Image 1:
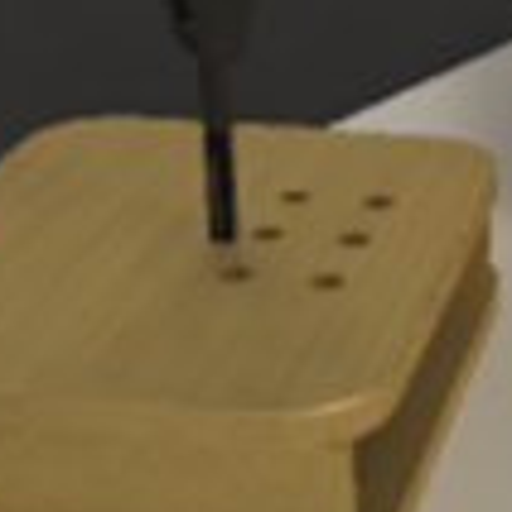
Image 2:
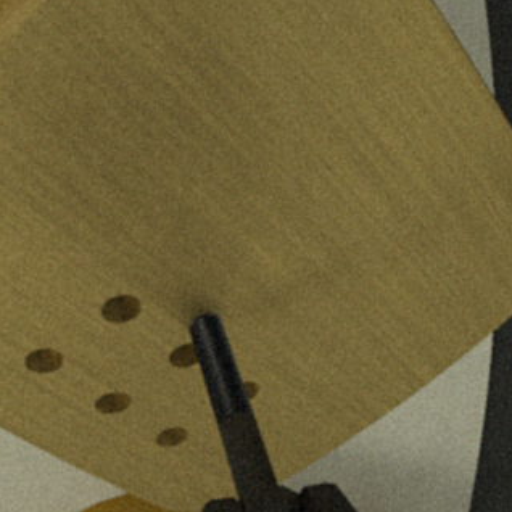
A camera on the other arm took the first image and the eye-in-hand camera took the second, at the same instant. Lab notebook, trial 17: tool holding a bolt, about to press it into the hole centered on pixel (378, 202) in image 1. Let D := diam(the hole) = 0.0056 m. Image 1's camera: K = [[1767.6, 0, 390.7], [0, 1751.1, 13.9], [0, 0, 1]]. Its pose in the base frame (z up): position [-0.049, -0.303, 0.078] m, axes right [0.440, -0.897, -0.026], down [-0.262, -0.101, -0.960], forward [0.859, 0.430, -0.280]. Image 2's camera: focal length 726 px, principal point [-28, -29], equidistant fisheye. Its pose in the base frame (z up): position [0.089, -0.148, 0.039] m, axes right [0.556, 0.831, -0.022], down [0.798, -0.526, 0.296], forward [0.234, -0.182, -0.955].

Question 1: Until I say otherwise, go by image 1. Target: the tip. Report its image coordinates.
[224, 239]
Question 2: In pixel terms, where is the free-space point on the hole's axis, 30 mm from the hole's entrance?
[373, 29]
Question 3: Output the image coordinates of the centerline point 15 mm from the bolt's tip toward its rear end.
[218, 150]
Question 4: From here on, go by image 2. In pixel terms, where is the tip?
[204, 324]
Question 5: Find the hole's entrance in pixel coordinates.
[172, 437]
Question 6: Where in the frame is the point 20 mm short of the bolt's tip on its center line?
[239, 431]
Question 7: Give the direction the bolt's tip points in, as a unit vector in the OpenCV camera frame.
[0.02, -0.30, 0.96]
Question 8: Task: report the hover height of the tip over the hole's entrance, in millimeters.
0
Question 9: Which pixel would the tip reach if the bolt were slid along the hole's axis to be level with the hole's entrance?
[204, 323]
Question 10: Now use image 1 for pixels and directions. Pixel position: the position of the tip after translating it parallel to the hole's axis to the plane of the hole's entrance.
[224, 240]
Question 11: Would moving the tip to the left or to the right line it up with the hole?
right
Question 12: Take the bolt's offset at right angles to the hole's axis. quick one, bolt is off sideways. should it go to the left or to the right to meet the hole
to the right
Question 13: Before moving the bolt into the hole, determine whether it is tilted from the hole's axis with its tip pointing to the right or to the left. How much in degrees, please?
0 deg
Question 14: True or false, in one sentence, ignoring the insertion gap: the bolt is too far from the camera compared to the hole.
False, it is not too far from the camera.
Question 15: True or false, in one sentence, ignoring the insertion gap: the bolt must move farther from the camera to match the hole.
True, it must move farther from the camera.
